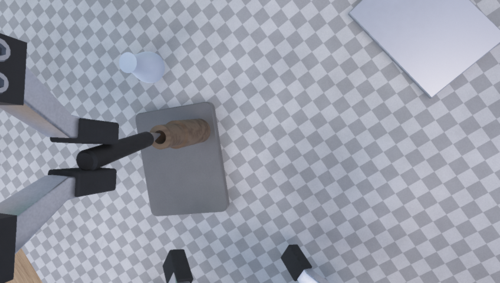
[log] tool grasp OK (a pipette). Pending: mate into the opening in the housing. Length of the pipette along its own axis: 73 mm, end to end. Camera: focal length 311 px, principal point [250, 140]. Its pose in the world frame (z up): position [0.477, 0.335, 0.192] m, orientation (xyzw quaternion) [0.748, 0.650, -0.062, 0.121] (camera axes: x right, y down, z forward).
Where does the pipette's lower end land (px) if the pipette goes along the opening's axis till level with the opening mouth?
[159, 134]

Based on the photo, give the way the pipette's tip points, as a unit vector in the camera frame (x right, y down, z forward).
[0.08, -0.15, 0.99]

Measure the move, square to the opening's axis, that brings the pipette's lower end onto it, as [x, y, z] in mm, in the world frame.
[1.6, -0.3, 0.0]

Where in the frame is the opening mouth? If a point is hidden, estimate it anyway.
[159, 137]

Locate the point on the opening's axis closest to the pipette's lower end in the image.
[159, 137]

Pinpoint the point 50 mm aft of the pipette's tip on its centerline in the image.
[117, 149]

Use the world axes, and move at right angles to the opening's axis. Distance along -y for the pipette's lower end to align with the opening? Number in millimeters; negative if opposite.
0

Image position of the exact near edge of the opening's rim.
[165, 136]

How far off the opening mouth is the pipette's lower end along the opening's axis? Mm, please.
0 mm

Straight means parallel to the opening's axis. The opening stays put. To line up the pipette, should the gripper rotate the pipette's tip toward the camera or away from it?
Rotate the tip 10° toward the camera.

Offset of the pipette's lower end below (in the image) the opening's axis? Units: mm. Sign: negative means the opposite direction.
-2

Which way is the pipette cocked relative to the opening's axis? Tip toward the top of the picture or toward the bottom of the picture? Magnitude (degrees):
Up, 4 degrees

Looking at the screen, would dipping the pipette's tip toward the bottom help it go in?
Yes

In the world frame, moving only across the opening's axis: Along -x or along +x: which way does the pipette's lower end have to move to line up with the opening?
+x

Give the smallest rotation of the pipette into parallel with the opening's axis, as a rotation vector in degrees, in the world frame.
[10, -4, 0]

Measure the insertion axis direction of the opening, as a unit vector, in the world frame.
[0.00, 0.00, -1.00]

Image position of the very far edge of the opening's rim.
[153, 138]

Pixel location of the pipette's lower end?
[159, 134]

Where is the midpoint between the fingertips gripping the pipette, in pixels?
[103, 155]

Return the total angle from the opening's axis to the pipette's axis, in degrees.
11 degrees
